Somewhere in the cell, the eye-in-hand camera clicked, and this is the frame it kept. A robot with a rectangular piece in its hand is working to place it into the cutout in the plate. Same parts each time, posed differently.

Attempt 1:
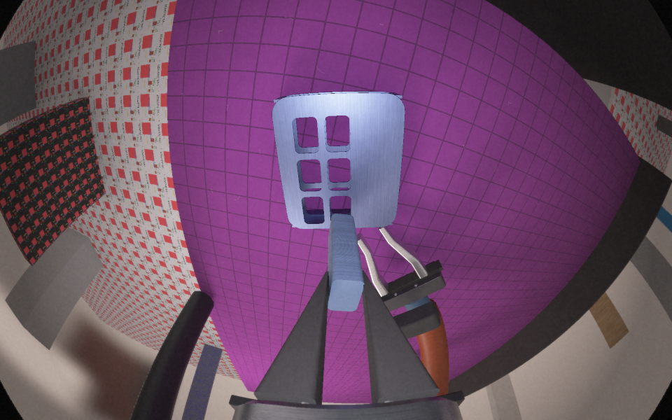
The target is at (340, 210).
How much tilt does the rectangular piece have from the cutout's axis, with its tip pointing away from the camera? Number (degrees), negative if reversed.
4
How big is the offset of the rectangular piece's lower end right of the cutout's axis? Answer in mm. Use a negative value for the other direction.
0
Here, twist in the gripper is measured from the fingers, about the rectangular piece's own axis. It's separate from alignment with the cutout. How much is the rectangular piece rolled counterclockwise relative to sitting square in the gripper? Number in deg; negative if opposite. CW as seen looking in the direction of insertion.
-10
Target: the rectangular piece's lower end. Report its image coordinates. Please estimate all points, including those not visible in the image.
(340, 228)
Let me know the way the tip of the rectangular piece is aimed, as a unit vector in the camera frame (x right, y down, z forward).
[-0.02, -0.48, 0.88]

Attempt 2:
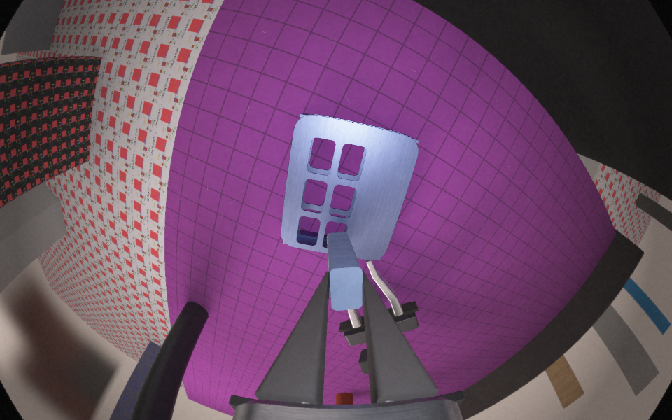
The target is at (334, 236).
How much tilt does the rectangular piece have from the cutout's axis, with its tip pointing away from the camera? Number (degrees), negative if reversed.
15
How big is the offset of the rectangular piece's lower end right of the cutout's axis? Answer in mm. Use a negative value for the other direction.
4
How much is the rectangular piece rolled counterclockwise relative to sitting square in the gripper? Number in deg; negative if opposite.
1
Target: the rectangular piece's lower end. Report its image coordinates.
(337, 248)
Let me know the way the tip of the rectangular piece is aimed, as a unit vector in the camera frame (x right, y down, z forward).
[-0.06, -0.17, 0.98]

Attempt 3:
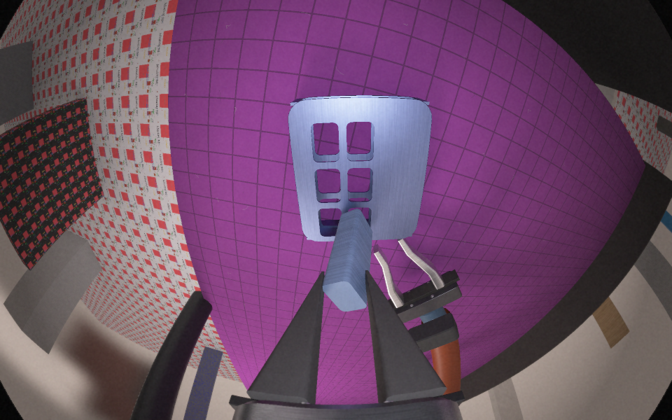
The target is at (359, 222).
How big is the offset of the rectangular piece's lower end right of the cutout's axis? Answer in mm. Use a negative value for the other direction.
-3
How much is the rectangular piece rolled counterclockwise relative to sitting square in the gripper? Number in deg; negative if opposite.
27
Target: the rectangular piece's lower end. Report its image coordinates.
(356, 224)
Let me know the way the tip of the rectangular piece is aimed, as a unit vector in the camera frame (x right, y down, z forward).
[0.16, -0.54, 0.83]

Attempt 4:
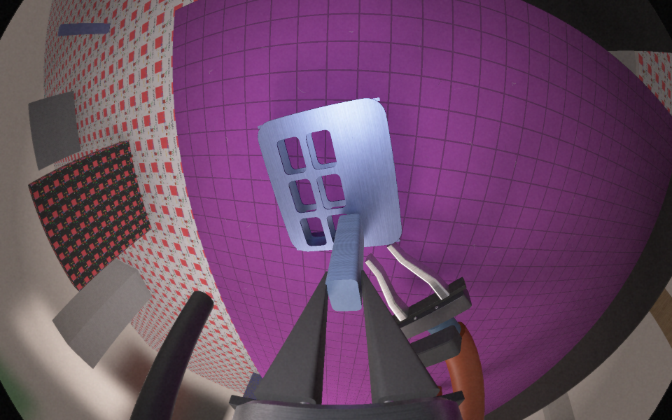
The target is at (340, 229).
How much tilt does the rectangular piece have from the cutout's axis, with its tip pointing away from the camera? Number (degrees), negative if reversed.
-1
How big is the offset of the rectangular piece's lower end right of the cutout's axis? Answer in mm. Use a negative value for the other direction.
12
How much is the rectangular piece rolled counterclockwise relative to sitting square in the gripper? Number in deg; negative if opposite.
8
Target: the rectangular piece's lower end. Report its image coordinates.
(351, 229)
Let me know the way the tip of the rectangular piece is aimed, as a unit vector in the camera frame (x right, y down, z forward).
[0.11, -0.47, 0.87]
